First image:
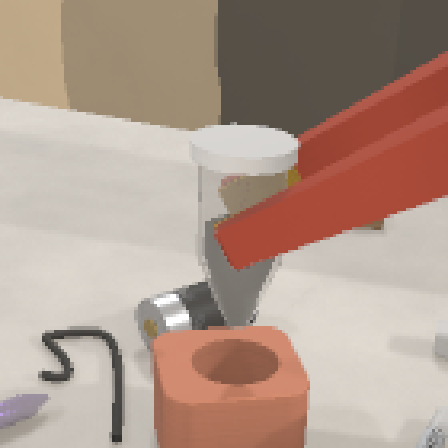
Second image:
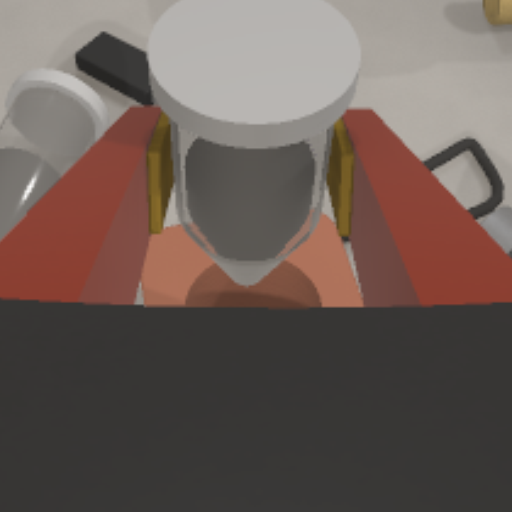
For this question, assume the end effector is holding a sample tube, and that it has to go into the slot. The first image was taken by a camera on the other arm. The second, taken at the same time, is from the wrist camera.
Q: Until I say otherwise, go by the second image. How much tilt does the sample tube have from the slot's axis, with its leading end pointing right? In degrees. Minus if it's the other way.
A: -1
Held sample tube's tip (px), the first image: (236, 324)
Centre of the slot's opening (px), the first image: (235, 361)
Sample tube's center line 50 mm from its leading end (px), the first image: (242, 188)
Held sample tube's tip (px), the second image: (246, 272)
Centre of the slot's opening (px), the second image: (253, 309)
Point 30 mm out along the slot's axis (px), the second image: (255, 235)
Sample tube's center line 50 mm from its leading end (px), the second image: (251, 114)
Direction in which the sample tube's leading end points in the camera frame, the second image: [-0.02, 0.74, 0.67]
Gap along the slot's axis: 16.1 mm
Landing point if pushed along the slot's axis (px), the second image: (245, 309)
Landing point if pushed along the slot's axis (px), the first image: (235, 363)
